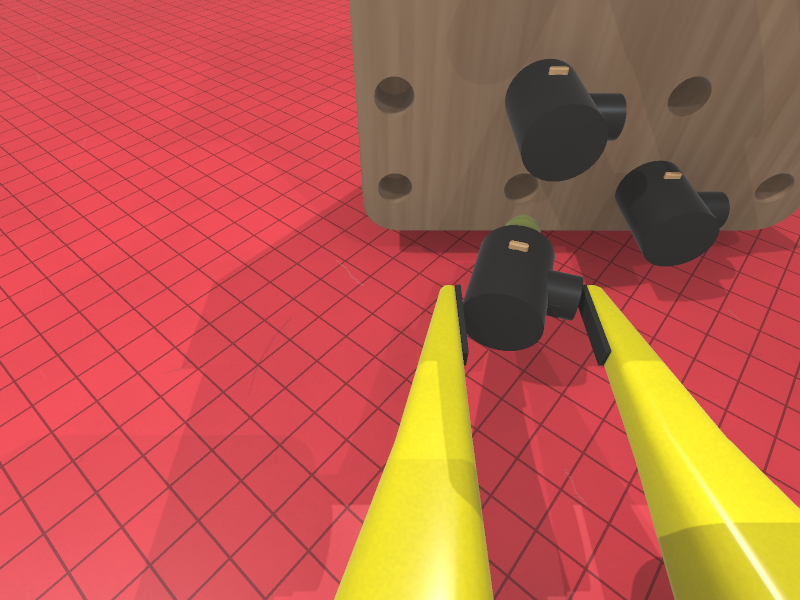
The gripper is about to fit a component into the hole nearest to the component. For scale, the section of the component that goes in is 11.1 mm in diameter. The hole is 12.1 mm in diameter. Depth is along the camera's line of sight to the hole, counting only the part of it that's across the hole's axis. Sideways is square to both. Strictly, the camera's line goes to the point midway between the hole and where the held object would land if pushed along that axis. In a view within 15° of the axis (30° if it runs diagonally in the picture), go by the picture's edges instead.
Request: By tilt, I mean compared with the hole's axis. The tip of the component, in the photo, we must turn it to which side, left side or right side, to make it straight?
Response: left

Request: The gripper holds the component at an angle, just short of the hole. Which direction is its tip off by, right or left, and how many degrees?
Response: Right, 16 degrees

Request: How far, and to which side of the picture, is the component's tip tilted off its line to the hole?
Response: 16° to the right

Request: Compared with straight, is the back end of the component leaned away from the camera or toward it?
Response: Toward the camera

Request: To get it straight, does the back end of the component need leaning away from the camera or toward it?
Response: Away from the camera

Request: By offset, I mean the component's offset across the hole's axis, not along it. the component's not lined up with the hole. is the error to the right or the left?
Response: to the left

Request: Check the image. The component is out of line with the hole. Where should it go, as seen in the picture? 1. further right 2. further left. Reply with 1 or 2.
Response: 1

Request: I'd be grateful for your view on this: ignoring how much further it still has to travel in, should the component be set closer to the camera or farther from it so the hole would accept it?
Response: farther

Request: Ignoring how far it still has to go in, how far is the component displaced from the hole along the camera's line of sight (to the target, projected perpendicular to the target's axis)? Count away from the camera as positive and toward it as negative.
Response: -2 mm
